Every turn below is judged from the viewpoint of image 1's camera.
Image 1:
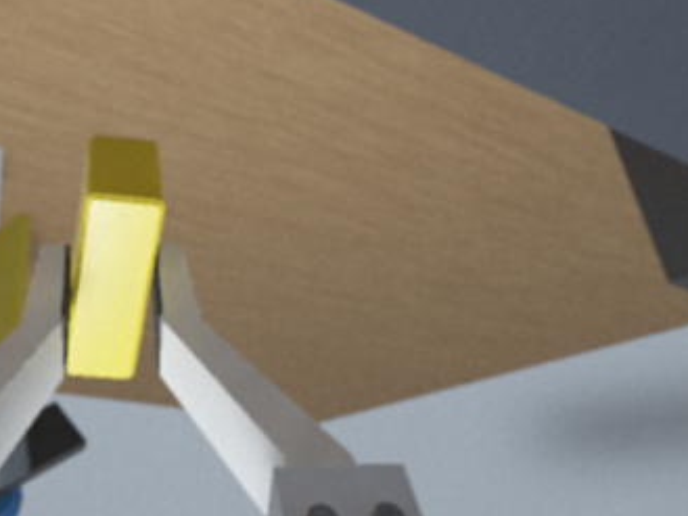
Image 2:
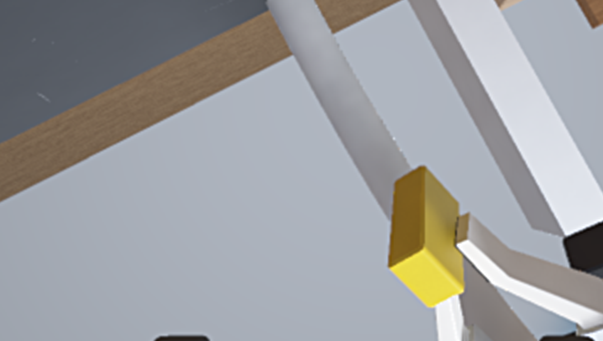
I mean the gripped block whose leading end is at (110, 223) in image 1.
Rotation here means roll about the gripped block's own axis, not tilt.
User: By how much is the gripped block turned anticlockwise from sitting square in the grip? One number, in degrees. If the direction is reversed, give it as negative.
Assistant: -7.5

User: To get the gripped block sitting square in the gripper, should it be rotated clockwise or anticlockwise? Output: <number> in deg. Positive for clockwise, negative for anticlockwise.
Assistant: -7.5
